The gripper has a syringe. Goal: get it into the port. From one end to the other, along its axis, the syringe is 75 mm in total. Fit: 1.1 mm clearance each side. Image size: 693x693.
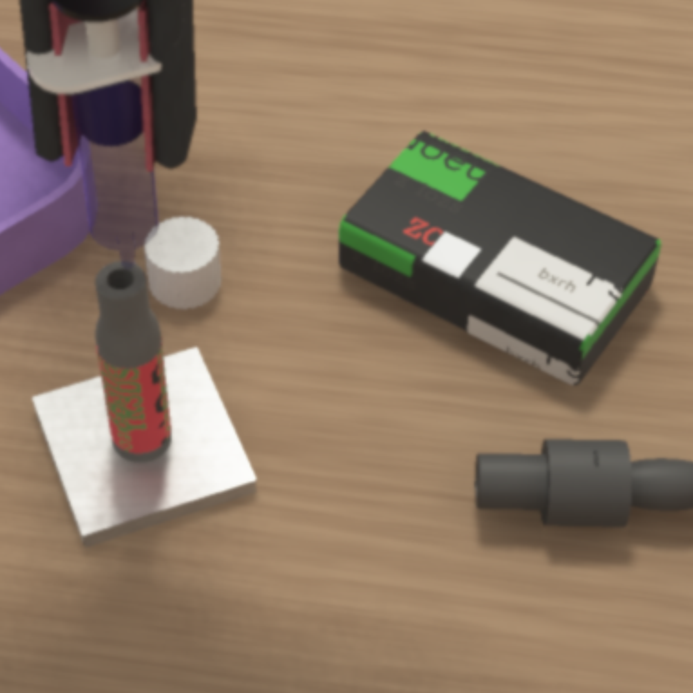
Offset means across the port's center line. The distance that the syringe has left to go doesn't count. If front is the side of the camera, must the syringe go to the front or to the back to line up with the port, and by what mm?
To the front, 2.4 mm.
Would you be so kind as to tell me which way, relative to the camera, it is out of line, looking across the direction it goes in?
Away from the camera
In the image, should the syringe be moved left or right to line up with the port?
Left
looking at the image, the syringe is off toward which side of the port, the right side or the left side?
the right side
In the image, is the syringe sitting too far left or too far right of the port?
Right
